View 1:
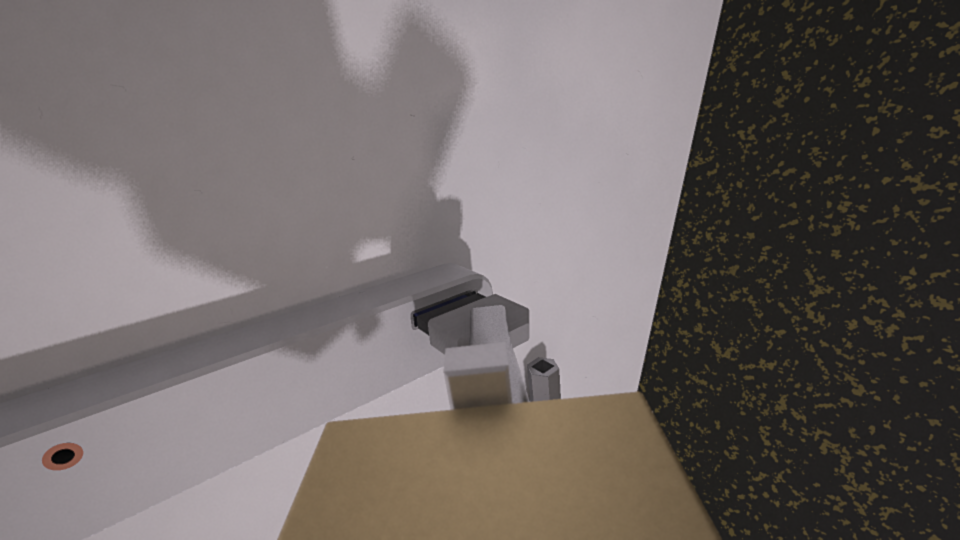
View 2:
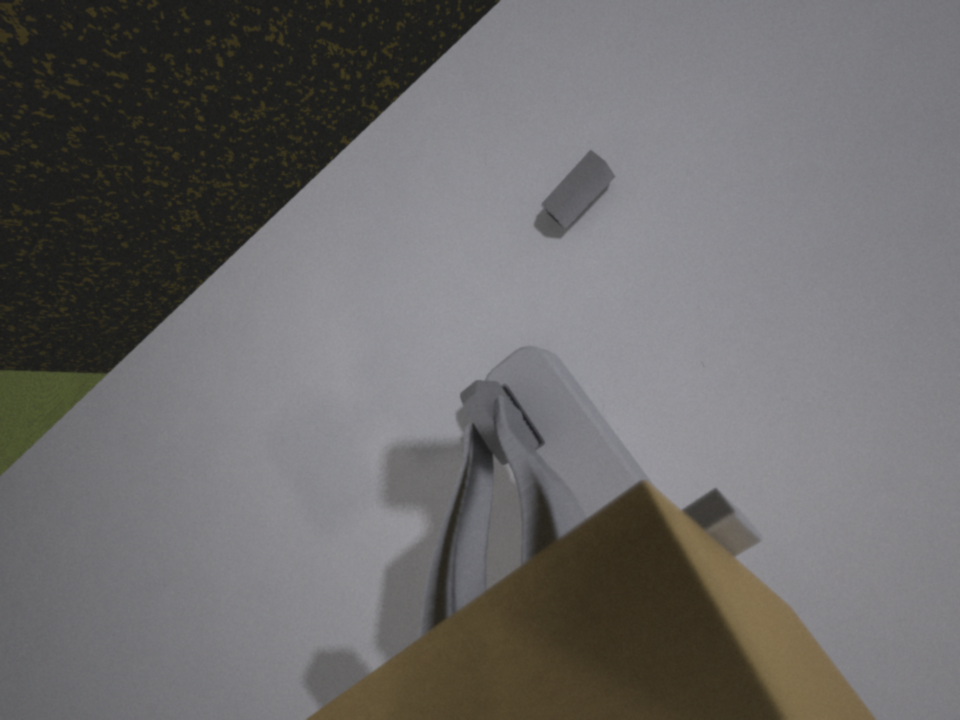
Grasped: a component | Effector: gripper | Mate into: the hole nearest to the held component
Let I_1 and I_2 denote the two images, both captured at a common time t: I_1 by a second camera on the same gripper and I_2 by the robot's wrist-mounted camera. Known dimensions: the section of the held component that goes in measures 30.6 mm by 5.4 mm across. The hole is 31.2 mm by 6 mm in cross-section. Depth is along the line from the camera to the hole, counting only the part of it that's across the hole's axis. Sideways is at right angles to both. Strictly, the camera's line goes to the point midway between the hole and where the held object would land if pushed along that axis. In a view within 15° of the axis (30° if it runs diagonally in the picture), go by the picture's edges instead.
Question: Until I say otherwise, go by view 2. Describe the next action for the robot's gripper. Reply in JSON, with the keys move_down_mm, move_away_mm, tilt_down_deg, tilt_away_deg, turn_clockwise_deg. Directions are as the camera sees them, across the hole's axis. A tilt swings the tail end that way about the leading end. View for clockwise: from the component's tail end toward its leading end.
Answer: {"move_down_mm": 0.0, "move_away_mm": 0.0, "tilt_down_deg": 0, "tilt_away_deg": 0, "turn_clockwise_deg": 0}
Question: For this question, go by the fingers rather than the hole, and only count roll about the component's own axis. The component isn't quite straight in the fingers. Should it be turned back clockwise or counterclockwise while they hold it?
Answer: It should be turned back counterclockwise, 4.8 degrees.
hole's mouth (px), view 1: (446, 308)
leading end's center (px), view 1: (449, 309)
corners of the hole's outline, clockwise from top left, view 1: (412, 313), (475, 290), (476, 302), (414, 327)
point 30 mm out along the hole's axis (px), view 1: (494, 334)
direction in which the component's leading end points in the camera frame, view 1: [-0.62, -0.25, 0.74]
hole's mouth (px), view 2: (518, 416)
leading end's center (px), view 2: (516, 417)
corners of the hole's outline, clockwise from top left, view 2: (495, 393), (505, 385), (542, 442), (532, 449)
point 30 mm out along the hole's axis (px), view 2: (491, 421)
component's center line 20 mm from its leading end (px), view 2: (499, 420)
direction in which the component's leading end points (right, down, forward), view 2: [0.46, 0.06, 0.89]
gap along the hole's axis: 2.1 mm
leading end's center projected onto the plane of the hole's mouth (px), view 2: (518, 417)
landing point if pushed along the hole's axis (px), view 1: (446, 308)
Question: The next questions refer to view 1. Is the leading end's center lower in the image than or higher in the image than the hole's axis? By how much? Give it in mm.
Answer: 0.0 mm
